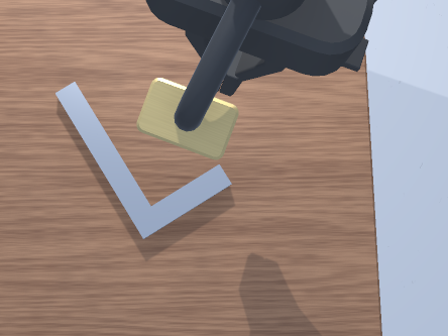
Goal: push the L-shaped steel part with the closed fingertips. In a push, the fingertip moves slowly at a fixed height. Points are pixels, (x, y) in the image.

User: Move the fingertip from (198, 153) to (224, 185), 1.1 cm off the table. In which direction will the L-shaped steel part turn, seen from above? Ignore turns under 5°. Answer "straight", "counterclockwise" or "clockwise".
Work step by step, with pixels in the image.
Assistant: In the image, it goes mostly down.
The center of mass is at (135, 171).
The push's line passes right of the center of mass.
Pushing down, right of the center of mass, turns it clockwise.
Answer: clockwise
